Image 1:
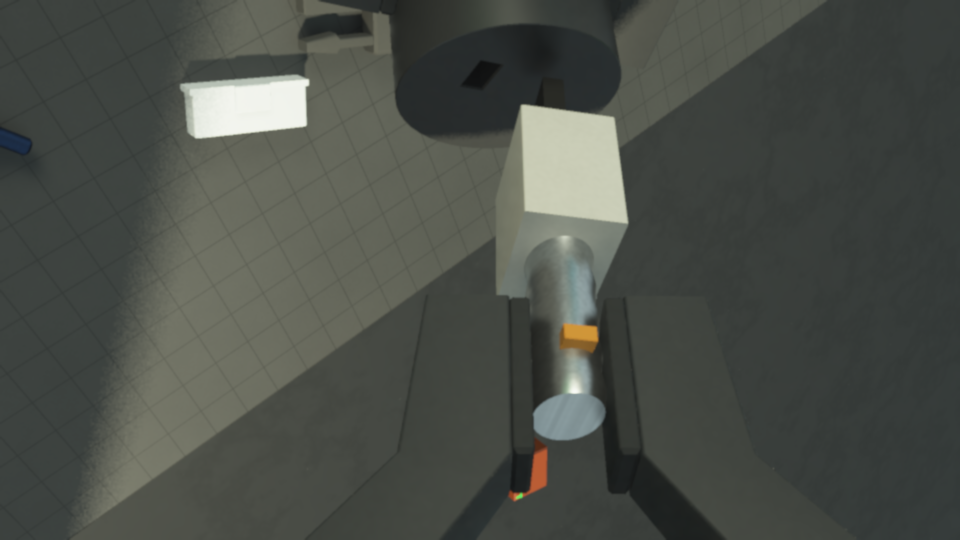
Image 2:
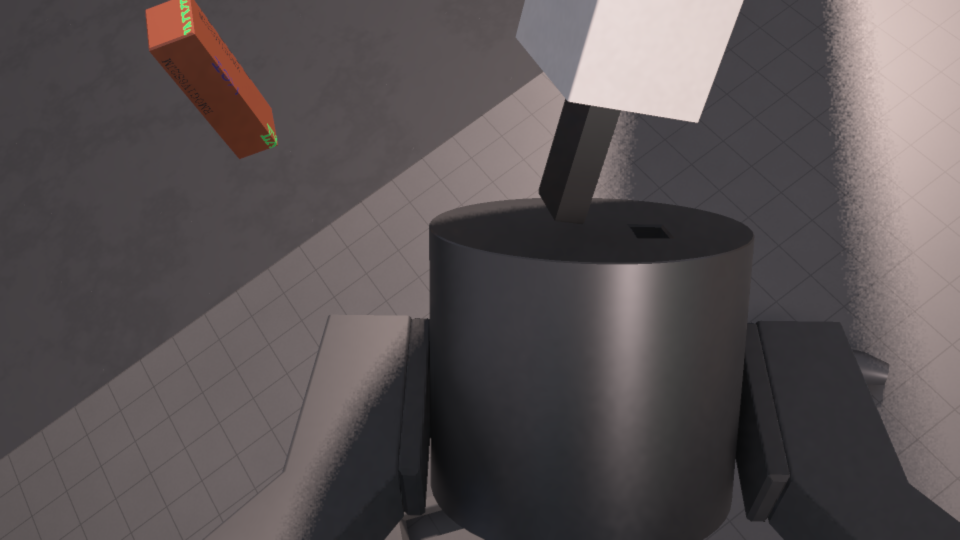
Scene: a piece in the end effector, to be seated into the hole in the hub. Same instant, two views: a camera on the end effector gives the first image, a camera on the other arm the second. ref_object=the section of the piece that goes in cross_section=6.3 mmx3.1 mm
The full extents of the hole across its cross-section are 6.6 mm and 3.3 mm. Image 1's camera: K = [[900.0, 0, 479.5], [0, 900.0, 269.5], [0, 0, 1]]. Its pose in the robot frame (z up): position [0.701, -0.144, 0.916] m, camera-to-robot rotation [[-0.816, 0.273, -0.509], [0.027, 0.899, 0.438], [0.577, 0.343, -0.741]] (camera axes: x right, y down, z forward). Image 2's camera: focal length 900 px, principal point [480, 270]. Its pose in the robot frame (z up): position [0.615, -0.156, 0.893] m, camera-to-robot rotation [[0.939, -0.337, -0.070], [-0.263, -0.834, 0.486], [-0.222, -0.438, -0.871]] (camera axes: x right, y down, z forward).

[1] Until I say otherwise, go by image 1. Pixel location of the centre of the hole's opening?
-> [481, 75]

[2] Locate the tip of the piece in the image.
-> [547, 94]

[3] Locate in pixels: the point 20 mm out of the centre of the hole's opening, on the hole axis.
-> [496, 200]

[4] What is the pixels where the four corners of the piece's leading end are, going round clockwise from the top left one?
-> [542, 75], [563, 78], [553, 111], [533, 109]

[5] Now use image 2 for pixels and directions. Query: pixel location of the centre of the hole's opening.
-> [650, 231]

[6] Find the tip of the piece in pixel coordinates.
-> [559, 208]

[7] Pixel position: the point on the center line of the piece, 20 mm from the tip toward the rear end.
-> [620, 13]

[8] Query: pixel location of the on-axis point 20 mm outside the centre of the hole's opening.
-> [661, 31]

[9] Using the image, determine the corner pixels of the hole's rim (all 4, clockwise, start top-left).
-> [629, 224], [660, 224], [672, 238], [639, 237]

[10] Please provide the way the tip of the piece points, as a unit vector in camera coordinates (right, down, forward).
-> [-0.23, 0.85, 0.47]

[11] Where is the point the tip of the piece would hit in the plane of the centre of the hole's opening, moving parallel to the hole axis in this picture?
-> [559, 234]

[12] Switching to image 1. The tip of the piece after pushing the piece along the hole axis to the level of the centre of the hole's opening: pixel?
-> [545, 78]

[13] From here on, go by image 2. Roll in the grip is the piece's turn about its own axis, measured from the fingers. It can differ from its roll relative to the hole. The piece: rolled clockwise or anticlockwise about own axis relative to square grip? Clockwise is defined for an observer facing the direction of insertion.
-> Clockwise

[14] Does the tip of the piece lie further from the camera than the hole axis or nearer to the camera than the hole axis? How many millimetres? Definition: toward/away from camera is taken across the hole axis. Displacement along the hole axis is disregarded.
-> Nearer, 3.3 mm

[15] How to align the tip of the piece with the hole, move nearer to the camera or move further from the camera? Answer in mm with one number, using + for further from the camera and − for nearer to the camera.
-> 3.3

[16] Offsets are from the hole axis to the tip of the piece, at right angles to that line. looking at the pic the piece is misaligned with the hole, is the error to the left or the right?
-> to the left

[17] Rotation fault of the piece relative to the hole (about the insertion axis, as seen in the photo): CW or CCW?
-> CCW

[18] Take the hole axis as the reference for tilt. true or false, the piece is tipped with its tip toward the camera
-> false

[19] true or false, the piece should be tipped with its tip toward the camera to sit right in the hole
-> true

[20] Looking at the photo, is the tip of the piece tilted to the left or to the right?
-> To the left.

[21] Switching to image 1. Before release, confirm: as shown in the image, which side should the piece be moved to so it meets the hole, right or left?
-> Left
